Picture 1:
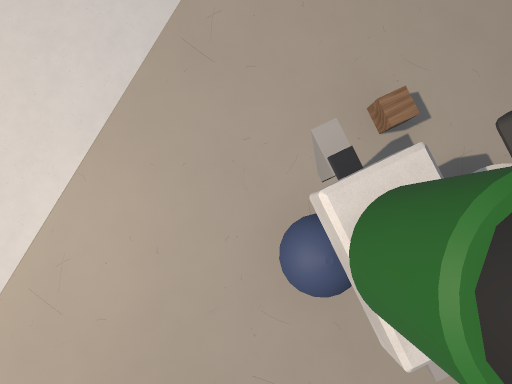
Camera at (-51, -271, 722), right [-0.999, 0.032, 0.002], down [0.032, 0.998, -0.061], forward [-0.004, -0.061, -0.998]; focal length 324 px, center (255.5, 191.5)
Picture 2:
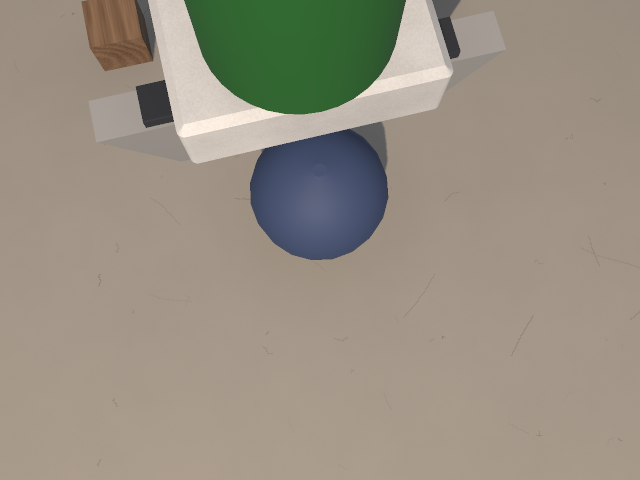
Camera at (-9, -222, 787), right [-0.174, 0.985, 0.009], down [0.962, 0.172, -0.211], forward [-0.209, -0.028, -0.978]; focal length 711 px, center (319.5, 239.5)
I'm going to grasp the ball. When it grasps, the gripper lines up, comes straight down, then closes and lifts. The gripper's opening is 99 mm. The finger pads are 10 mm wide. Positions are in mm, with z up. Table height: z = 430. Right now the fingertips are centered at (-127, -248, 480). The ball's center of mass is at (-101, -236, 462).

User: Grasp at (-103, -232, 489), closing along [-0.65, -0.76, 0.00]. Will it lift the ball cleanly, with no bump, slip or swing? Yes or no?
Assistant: No
